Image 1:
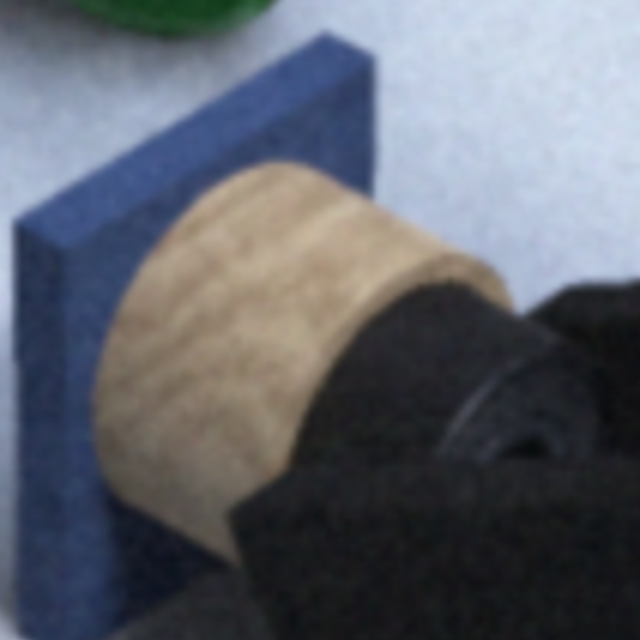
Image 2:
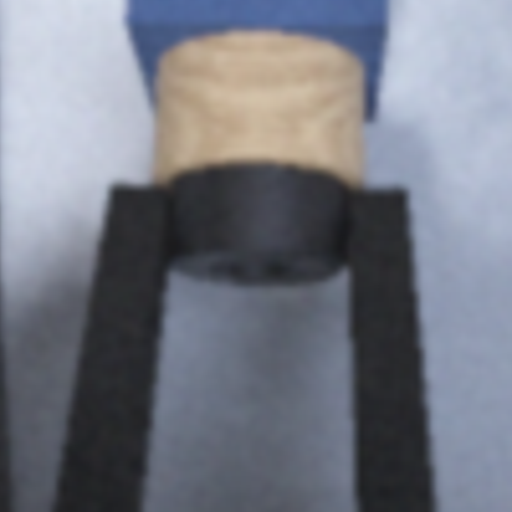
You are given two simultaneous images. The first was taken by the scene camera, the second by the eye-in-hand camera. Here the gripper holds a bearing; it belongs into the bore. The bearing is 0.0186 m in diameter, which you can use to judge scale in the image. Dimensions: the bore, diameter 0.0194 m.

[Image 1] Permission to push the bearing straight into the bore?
Yes. It's lined up and straight, so slide it straight in.
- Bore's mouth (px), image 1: (393, 430)
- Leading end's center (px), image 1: (395, 427)
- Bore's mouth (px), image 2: (258, 188)
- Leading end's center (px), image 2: (258, 188)
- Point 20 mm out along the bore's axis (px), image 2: (255, 369)
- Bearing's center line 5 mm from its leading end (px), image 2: (258, 233)
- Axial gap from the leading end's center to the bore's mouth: 0 mm
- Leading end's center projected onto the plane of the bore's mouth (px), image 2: (258, 187)
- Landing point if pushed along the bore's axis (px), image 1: (393, 426)

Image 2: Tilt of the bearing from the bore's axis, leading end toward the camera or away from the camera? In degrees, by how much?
0°
